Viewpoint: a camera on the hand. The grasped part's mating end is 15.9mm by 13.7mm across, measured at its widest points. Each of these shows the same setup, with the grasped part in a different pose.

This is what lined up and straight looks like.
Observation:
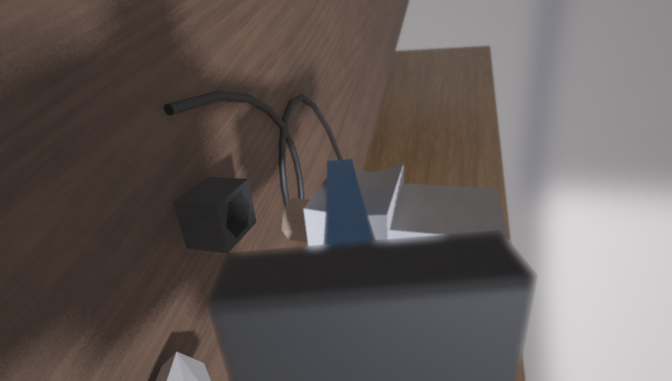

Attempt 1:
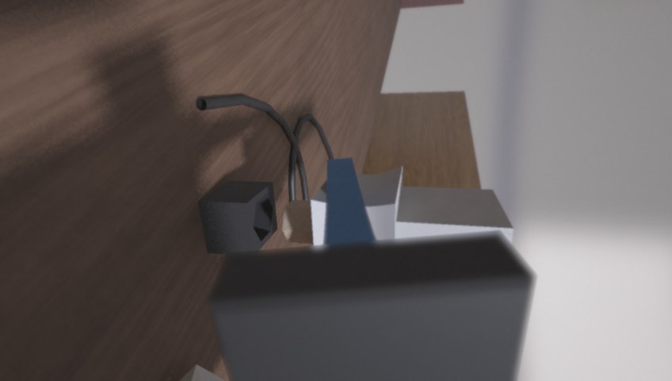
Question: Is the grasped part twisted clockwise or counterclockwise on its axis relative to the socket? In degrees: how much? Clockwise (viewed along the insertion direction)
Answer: 0 deg
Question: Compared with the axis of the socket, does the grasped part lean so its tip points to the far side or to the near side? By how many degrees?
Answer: 0 deg
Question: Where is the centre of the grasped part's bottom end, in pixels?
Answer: [289, 220]

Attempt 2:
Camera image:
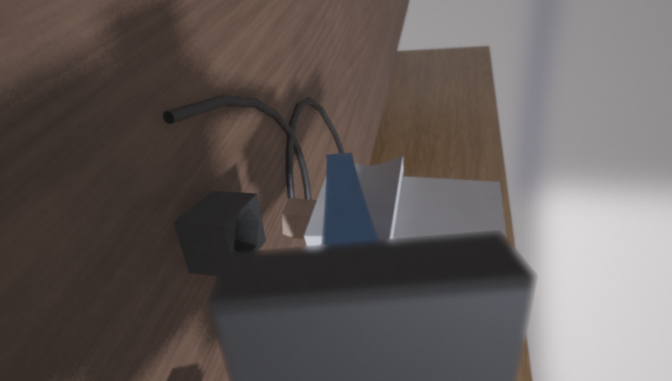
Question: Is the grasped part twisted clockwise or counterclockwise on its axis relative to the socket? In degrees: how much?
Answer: Counterclockwise, 19 deg
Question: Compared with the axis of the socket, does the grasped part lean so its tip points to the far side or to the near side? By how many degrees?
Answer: Near side, 1 deg
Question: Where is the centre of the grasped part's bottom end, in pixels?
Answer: [289, 218]

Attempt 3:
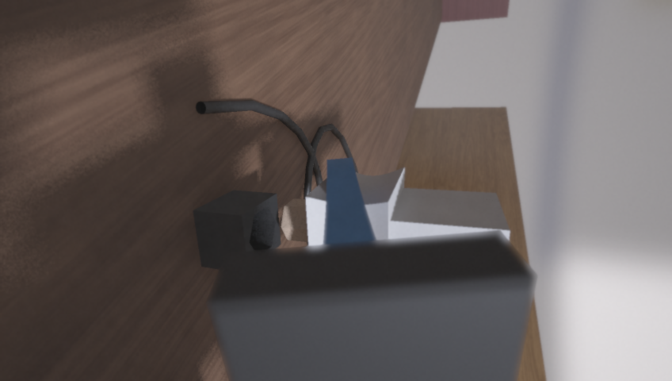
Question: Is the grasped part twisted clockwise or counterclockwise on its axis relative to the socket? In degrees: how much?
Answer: Counterclockwise, 1 deg
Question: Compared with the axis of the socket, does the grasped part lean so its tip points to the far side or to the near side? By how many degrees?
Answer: Near side, 2 deg
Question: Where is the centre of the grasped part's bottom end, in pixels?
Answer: [289, 219]

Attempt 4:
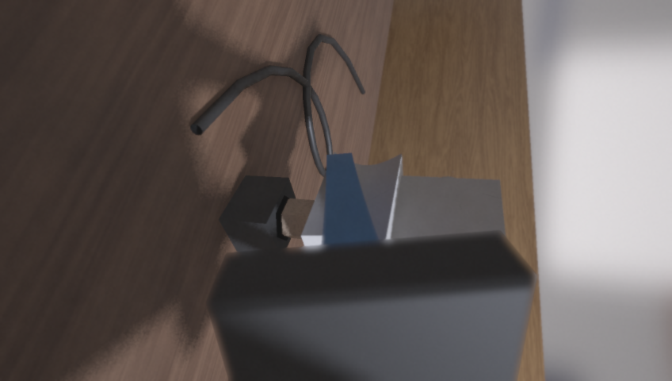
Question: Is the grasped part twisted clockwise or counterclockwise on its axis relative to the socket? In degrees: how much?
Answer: 0 deg
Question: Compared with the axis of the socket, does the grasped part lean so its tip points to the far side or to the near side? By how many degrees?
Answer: 0 deg
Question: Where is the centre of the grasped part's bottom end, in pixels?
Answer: [289, 218]

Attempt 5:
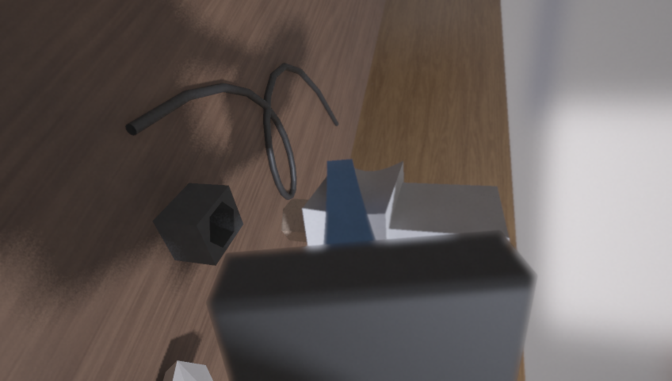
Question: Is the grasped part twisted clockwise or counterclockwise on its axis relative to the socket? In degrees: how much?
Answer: Clockwise, 11 deg
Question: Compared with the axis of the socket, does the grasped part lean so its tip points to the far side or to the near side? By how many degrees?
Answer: Far side, 1 deg
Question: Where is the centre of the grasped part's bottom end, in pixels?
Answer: [289, 219]

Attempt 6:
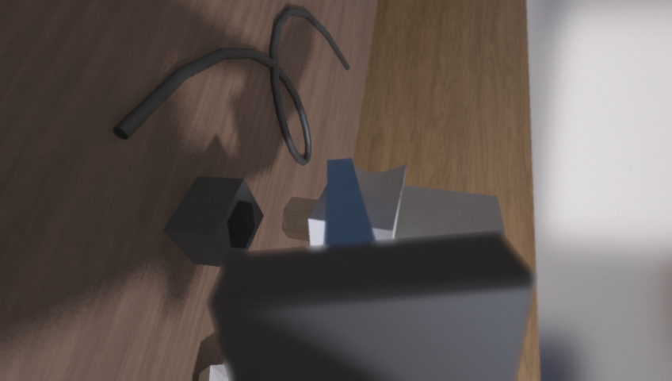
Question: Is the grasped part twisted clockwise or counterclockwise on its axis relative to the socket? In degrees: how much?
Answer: Clockwise, 17 deg
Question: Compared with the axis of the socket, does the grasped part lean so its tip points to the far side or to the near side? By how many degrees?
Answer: Near side, 4 deg
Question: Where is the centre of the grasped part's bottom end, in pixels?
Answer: [289, 217]

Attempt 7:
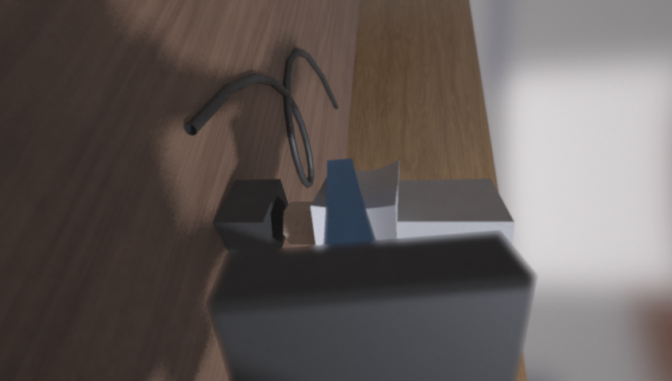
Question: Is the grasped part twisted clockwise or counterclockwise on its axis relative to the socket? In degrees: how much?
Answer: Clockwise, 18 deg
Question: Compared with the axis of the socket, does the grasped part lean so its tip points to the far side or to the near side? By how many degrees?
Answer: 0 deg
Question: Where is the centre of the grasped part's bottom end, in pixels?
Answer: [289, 222]
